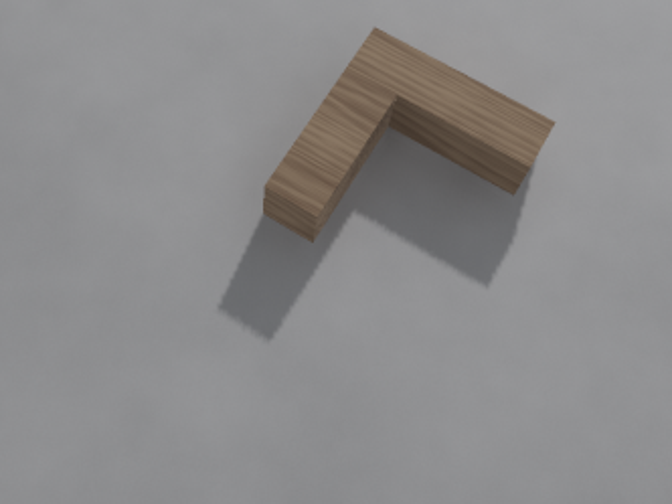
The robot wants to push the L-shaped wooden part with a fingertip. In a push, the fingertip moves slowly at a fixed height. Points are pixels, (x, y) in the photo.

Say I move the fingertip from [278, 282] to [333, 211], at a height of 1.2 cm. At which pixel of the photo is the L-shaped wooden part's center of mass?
[395, 129]

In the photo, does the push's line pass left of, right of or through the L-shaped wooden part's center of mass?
Through it

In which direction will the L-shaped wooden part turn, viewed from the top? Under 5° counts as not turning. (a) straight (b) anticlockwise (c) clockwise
a
